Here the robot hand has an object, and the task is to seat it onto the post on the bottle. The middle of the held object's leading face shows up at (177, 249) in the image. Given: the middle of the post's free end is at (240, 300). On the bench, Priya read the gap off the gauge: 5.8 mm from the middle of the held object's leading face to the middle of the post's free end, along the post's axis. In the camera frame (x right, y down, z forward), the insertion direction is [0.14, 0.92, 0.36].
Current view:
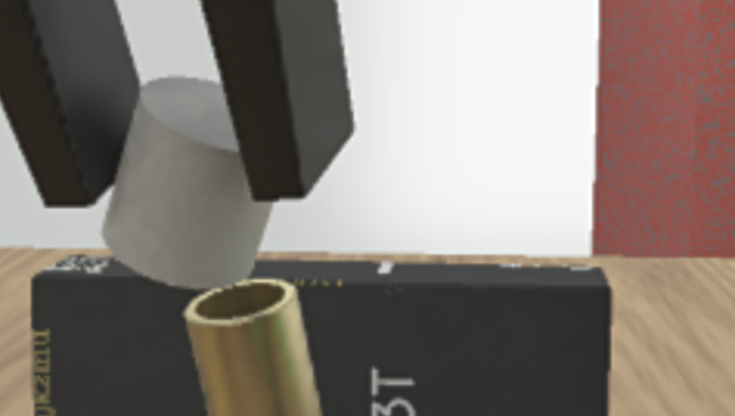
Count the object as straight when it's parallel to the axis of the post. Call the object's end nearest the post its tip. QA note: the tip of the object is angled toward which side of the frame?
Left
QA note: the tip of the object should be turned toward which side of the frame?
Right
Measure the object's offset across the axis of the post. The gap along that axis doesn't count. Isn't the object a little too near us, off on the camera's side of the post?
No
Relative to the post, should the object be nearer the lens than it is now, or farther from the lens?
Nearer
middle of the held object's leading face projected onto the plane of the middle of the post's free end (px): (188, 298)
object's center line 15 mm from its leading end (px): (215, 127)
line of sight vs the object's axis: 62°
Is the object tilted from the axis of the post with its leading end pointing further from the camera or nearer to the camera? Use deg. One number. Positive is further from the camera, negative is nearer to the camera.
+13
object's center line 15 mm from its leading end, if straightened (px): (146, 116)
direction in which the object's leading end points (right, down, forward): [-0.36, 0.84, 0.41]
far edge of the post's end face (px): (235, 282)
